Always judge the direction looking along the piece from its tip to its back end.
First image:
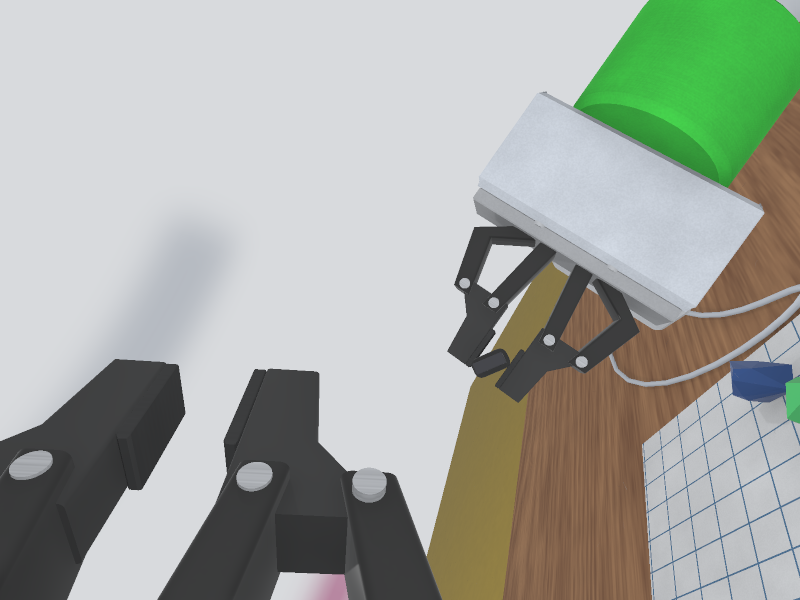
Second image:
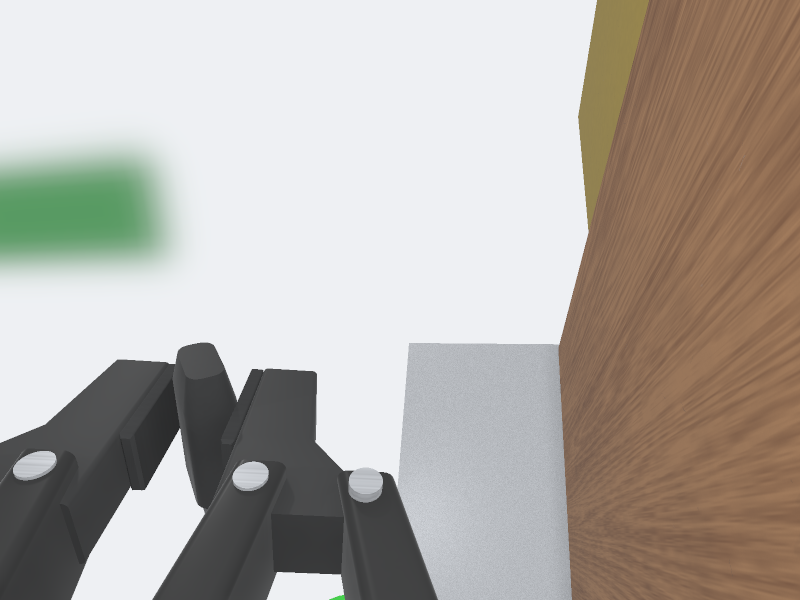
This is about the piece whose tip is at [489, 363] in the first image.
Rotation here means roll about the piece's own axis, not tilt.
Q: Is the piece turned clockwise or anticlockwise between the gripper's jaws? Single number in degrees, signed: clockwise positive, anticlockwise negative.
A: 31
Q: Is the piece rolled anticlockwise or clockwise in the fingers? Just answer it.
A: Clockwise
